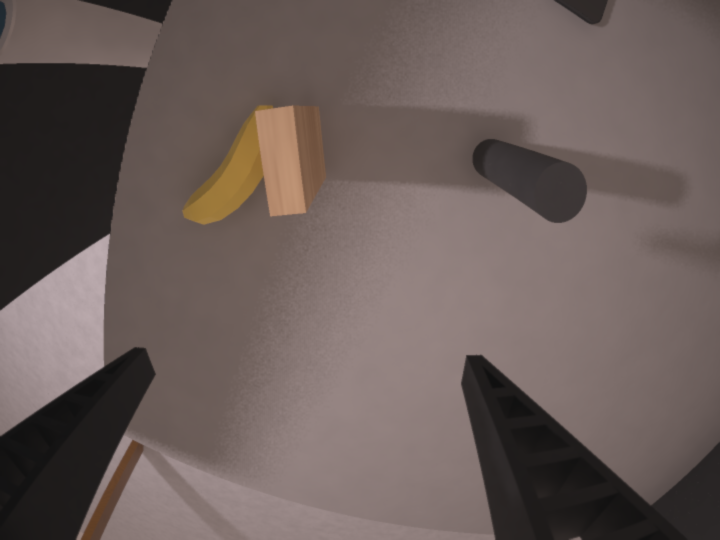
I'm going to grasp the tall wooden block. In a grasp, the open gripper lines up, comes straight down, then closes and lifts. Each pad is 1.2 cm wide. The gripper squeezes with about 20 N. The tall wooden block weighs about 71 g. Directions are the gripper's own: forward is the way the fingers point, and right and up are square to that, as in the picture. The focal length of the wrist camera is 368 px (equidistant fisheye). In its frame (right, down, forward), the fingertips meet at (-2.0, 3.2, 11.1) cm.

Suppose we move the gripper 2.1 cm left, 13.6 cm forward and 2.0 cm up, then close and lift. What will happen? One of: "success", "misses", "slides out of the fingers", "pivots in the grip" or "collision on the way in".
success

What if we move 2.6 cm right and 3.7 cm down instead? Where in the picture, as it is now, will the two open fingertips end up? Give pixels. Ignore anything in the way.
(239, 438) and (512, 436)

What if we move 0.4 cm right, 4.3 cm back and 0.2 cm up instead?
(97, 451) and (514, 477)
